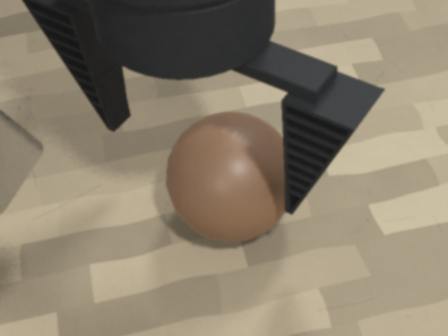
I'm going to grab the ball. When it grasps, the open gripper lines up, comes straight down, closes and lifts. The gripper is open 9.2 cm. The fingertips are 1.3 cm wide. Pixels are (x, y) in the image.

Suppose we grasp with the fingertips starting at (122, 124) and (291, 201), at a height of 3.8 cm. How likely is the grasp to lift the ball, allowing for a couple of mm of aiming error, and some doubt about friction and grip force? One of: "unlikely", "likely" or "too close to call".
too close to call
